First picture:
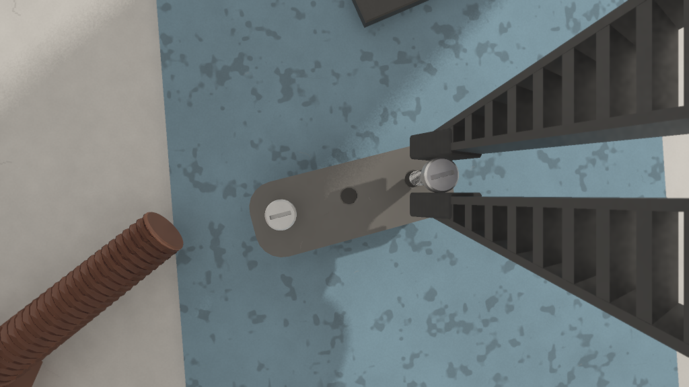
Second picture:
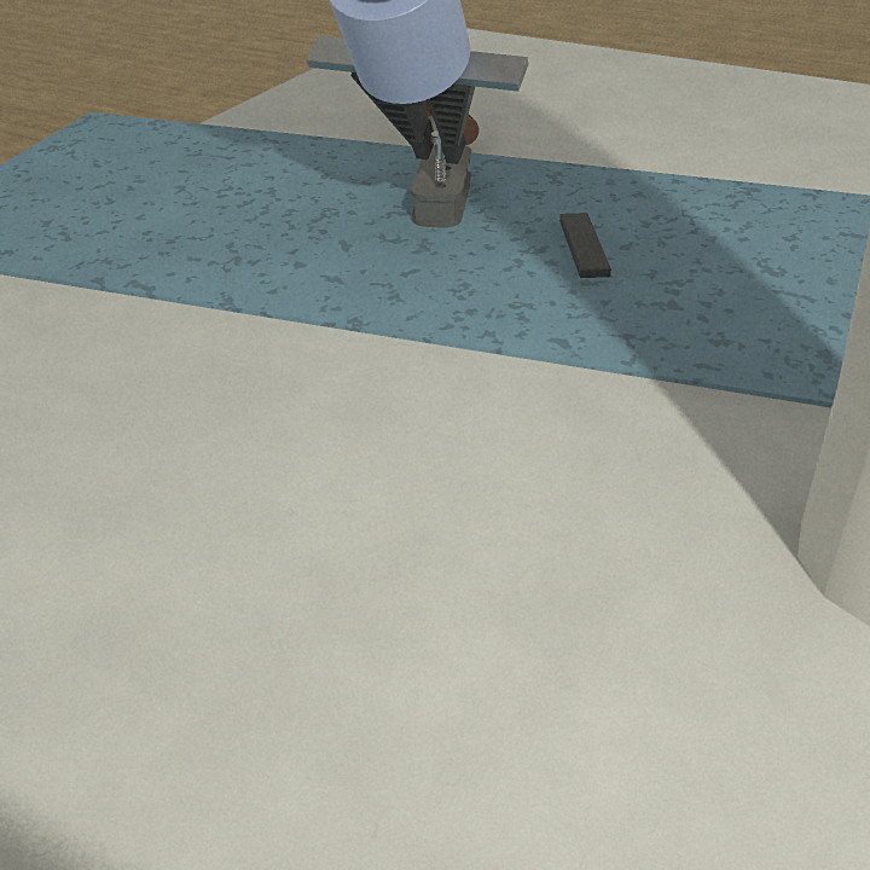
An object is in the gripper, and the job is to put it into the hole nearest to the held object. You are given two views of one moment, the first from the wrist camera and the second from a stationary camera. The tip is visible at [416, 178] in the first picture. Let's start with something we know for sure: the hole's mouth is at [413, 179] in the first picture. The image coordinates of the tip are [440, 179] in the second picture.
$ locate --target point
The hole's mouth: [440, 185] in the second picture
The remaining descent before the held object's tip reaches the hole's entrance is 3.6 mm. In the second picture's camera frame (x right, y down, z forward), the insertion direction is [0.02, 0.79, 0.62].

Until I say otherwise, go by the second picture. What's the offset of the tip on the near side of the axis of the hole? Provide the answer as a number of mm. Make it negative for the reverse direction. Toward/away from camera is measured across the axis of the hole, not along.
0.3
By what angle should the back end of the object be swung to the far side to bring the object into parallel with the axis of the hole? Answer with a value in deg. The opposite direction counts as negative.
-1
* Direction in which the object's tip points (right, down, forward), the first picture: [-0.08, 0.00, 1.00]
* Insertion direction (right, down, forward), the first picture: [-0.09, 0.00, 1.00]
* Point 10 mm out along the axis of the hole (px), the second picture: [440, 169]
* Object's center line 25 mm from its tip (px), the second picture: [439, 139]
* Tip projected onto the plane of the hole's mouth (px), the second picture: [440, 185]
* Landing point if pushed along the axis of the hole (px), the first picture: [413, 178]
